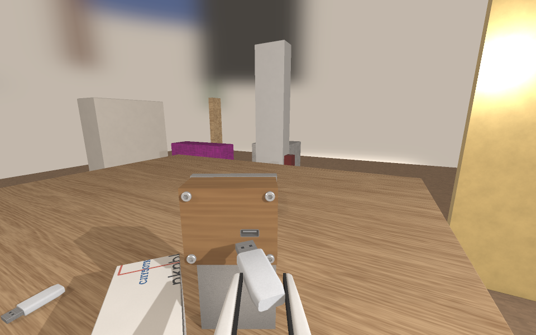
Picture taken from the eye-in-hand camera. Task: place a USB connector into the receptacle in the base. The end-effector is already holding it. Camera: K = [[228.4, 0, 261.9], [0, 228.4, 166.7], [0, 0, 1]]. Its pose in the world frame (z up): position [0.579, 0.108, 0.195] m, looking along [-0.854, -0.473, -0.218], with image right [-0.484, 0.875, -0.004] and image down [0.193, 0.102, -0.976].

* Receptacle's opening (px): (249, 233)
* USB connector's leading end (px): (244, 244)
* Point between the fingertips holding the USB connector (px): (262, 276)
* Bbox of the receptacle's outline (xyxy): [240, 229, 258, 236]
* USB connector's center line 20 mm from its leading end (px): (254, 264)
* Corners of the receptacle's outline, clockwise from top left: (240, 230), (258, 229), (258, 236), (241, 236)
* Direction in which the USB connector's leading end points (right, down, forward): [-0.36, -0.29, 0.89]
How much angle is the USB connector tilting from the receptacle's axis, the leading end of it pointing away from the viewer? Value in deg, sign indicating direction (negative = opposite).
-2.6
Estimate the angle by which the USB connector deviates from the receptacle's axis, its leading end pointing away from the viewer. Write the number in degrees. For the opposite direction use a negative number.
-2.6
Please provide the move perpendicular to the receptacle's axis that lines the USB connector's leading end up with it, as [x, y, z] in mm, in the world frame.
[-1.4, 2.6, 1.3]
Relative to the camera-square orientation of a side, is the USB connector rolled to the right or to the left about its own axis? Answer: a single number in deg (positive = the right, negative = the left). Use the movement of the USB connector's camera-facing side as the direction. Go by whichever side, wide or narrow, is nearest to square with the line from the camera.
20.9
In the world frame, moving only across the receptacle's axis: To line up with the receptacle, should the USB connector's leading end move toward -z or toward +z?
+z
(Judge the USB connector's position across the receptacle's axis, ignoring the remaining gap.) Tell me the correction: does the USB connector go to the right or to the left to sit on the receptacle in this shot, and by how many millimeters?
To the right, 2.8 millimeters
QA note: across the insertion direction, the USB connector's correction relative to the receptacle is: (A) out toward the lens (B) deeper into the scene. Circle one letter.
A
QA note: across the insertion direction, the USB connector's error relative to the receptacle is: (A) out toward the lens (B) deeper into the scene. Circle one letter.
B
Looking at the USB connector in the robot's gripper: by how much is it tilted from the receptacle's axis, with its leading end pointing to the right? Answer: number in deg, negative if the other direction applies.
-21.8
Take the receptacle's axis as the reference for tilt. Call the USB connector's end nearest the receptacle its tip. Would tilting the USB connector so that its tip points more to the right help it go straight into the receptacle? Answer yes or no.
yes
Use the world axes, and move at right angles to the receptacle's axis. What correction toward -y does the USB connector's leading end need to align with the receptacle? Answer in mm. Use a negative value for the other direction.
-2.6
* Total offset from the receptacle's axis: 3.3 mm
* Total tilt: 21.9 degrees
